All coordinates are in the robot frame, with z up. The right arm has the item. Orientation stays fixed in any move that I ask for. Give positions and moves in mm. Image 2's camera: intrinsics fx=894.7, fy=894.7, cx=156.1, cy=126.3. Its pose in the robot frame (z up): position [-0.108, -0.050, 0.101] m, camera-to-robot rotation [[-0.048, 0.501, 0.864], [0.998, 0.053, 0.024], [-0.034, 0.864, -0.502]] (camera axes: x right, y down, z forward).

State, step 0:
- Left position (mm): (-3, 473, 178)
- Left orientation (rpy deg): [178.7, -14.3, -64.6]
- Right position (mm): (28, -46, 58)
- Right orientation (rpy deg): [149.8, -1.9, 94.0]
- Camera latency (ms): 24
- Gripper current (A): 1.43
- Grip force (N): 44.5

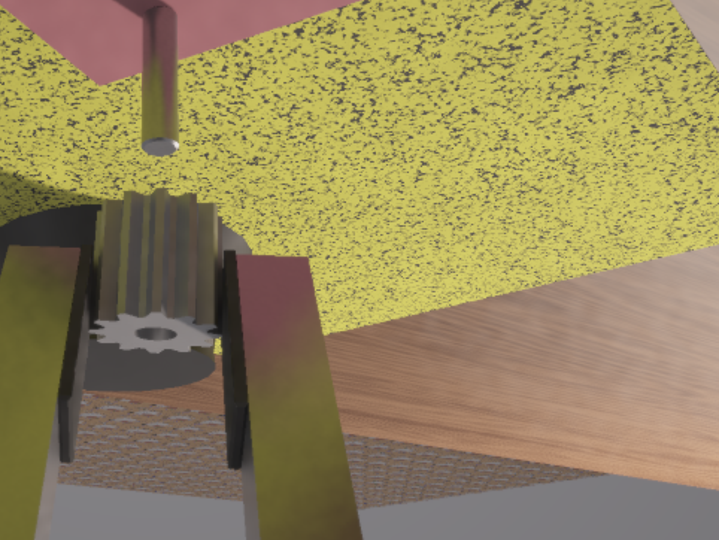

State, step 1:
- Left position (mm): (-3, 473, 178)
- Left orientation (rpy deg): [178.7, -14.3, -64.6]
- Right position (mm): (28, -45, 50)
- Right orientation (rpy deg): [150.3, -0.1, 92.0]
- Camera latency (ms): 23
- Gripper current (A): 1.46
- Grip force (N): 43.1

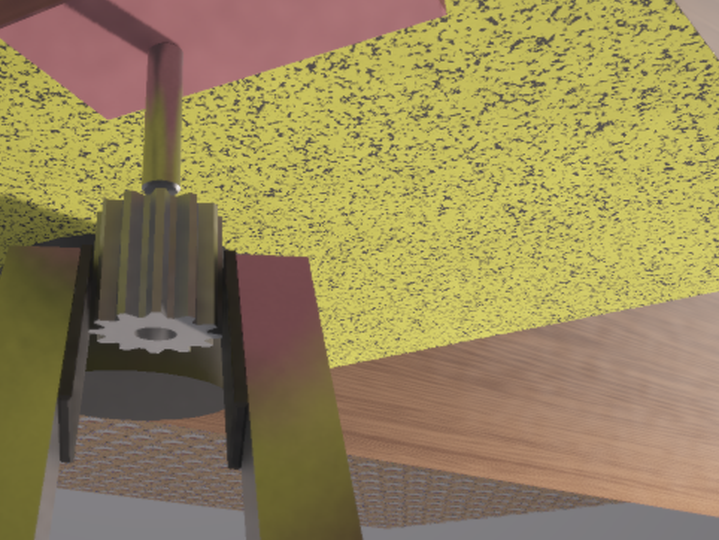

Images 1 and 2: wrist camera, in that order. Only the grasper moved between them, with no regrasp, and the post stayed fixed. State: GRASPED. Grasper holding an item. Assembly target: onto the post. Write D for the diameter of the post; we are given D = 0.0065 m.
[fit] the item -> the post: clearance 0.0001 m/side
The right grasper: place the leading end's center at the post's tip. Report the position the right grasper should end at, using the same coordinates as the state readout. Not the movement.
(28, -45, 46)
